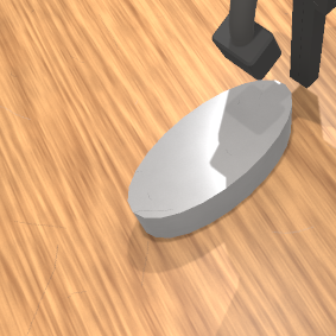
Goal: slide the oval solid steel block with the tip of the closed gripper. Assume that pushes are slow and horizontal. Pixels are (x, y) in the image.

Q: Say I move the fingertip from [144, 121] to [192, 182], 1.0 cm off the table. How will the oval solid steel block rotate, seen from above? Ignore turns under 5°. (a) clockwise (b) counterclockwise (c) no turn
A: b
